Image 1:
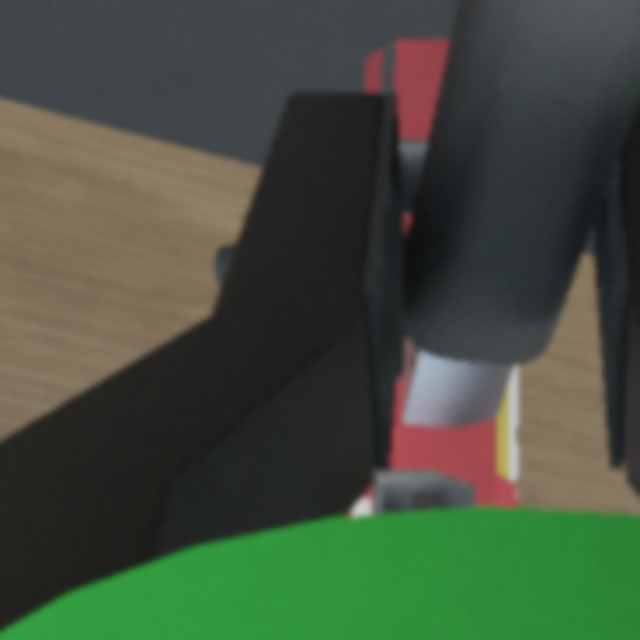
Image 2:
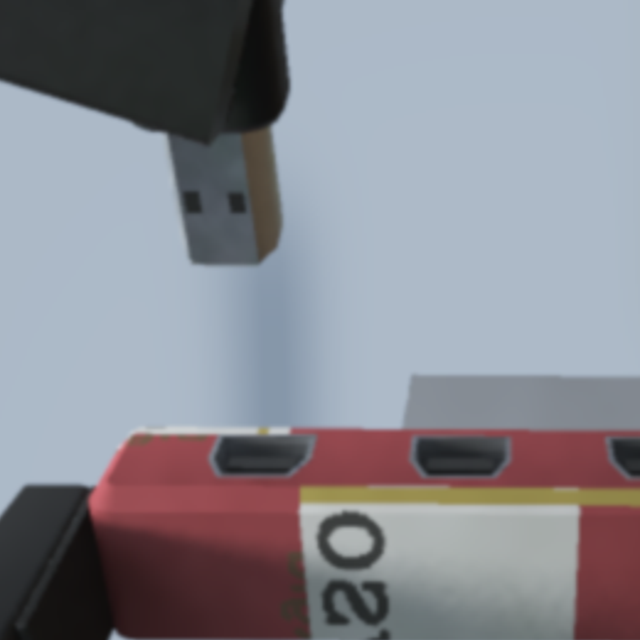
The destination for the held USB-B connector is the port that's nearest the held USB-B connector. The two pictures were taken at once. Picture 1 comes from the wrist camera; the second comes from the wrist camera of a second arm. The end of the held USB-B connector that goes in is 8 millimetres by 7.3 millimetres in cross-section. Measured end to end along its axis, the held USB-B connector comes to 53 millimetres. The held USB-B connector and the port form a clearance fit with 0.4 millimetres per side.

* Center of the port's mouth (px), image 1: [423, 519]
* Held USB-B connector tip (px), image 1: [450, 384]
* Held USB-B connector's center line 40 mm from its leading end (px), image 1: [553, 28]
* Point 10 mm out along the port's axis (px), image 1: [417, 461]
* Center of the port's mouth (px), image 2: [260, 455]
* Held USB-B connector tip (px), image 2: [231, 245]
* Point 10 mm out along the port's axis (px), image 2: [250, 357]
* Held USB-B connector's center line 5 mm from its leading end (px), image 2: [223, 189]
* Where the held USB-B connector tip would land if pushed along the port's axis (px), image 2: [257, 469]
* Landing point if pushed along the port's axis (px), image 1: [458, 517]
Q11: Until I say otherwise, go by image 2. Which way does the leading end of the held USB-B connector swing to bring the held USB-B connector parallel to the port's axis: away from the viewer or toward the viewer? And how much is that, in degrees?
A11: Toward, 10.6°
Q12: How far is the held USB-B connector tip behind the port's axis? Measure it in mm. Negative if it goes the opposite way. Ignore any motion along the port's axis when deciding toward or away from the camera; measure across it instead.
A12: -3
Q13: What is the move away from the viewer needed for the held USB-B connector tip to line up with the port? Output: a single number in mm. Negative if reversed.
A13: +3
